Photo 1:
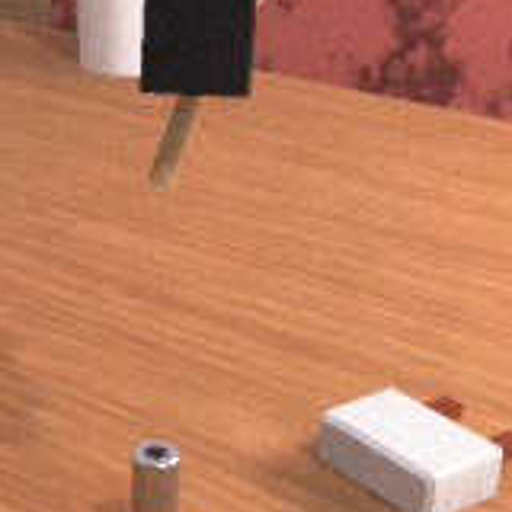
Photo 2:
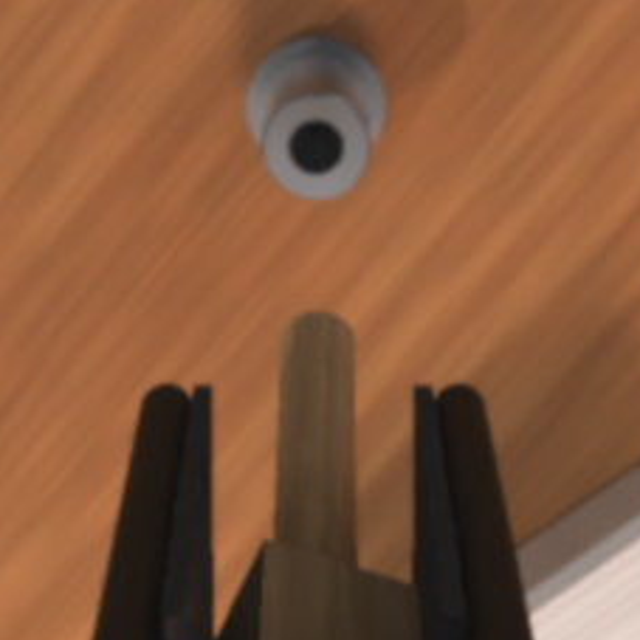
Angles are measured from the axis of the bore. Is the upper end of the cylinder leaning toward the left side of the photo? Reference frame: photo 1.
No
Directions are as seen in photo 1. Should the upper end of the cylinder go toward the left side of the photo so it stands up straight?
Yes
